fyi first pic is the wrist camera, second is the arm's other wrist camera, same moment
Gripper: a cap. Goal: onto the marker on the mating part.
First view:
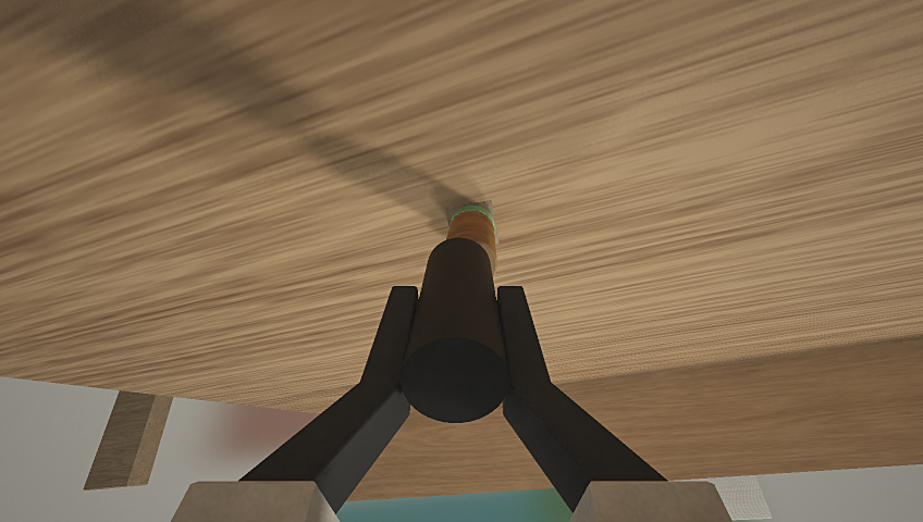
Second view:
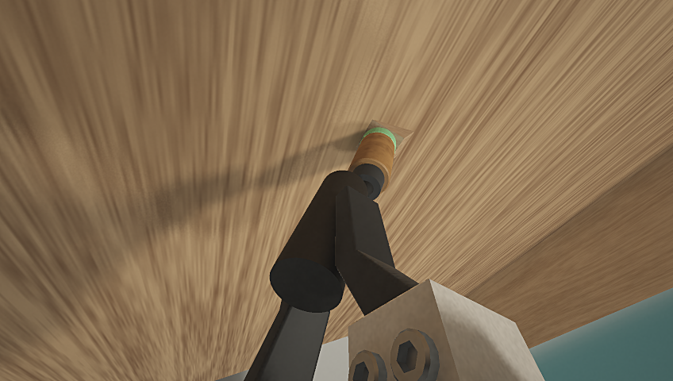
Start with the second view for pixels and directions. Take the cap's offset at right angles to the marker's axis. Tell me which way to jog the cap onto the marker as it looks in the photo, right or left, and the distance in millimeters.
Right, 8 millimeters
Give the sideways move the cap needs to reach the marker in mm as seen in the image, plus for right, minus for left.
+8 mm
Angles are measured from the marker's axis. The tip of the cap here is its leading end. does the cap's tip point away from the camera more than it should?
yes
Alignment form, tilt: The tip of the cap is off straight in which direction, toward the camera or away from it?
The tip is off straight by 3° away from the camera.
